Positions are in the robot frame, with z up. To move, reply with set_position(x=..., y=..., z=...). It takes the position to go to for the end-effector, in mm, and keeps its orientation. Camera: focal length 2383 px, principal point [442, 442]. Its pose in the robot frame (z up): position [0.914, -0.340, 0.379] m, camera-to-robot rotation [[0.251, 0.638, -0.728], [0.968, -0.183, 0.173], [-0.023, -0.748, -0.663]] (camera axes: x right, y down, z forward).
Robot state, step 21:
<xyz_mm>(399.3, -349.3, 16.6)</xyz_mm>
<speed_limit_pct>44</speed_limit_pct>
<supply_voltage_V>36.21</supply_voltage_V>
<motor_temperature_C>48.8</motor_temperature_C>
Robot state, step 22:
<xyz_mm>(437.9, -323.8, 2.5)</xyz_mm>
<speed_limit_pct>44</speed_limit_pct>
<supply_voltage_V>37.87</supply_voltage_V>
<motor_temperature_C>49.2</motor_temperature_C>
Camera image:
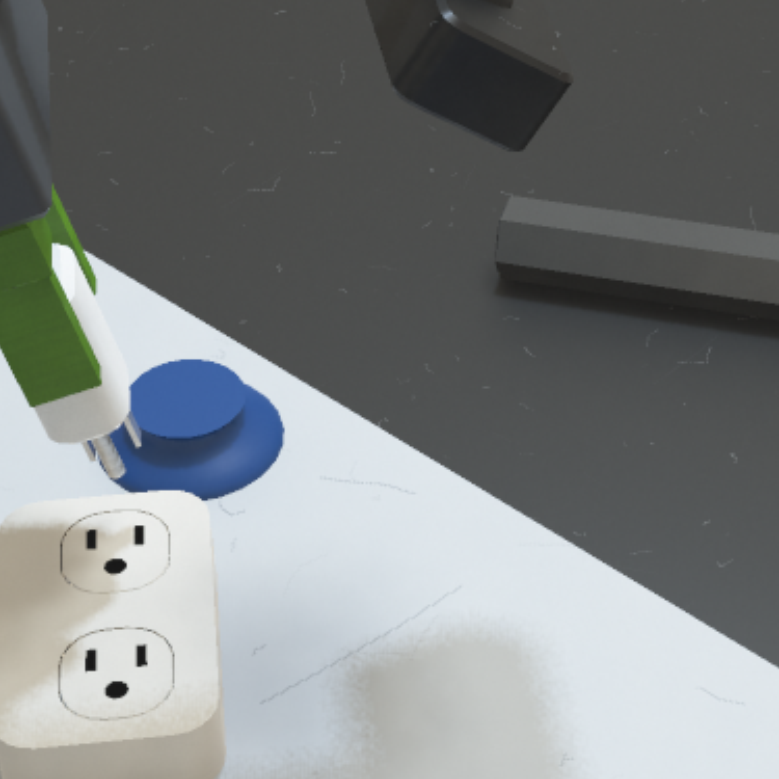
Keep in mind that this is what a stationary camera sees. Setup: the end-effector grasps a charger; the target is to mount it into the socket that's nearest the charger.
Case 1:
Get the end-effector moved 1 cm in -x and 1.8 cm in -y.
set_position(x=427.9, y=-341.8, z=2.5)

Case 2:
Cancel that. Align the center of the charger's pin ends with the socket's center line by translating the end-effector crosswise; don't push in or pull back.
set_position(x=446.9, y=-328.3, z=2.5)
